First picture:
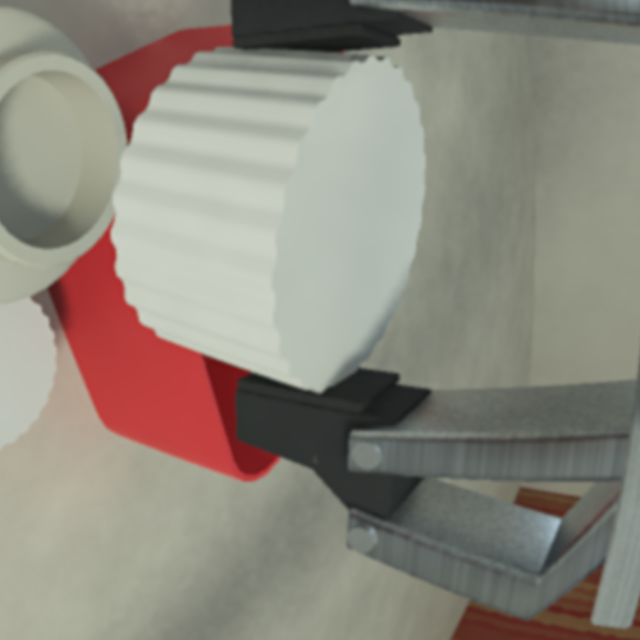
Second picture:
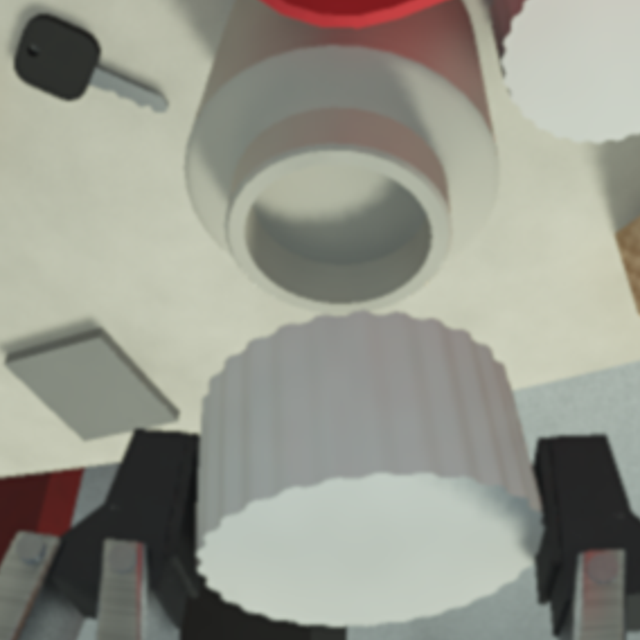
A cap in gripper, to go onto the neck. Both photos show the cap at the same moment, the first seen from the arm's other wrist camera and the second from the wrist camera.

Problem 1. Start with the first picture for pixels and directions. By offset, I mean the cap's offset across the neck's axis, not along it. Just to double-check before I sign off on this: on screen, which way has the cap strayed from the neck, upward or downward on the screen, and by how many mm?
Downward, 4.8 mm
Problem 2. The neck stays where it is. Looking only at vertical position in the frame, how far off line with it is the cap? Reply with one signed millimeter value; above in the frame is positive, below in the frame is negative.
-4.8 mm
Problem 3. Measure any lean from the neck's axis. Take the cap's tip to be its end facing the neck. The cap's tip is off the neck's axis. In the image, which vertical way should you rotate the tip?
Down
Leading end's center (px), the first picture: (219, 197)
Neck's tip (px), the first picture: (55, 160)
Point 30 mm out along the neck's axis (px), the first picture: (157, 166)
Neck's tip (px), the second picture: (337, 239)
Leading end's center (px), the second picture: (357, 415)
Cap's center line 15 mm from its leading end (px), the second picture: (365, 489)
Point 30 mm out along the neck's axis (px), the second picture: (332, 349)
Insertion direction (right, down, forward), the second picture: [-0.04, -0.63, 0.78]
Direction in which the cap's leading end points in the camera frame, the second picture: [-0.13, -0.63, 0.77]
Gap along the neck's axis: 44.9 mm
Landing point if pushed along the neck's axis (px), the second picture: (360, 239)
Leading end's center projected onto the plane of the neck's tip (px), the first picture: (54, 181)
